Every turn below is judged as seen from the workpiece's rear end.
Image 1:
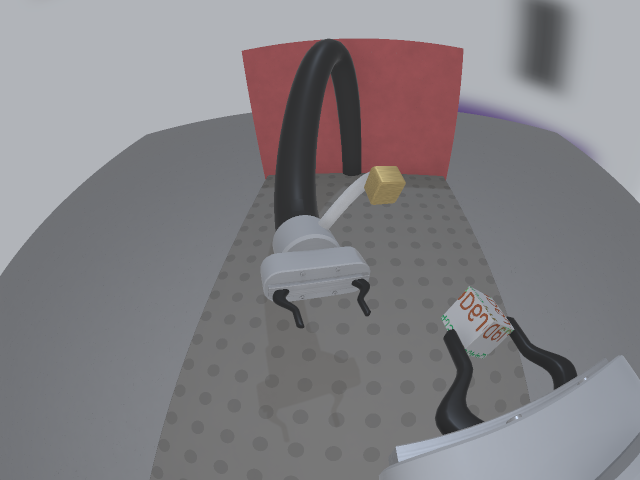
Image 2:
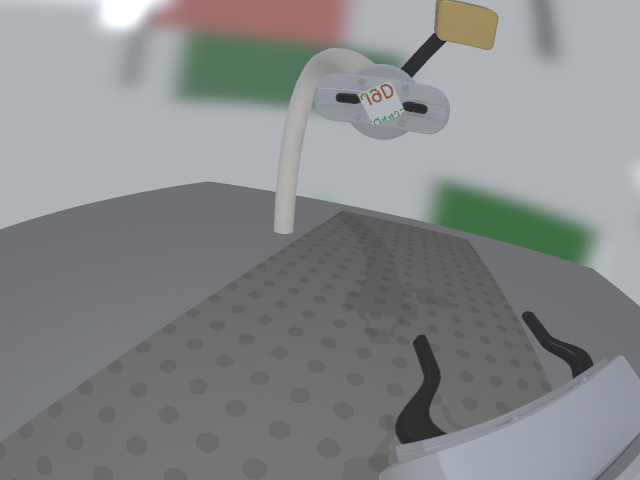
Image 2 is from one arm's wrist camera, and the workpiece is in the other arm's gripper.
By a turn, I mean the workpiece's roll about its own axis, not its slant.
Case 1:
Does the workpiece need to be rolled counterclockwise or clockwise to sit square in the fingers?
counterclockwise
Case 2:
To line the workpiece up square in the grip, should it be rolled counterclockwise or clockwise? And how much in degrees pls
counterclockwise, 31°
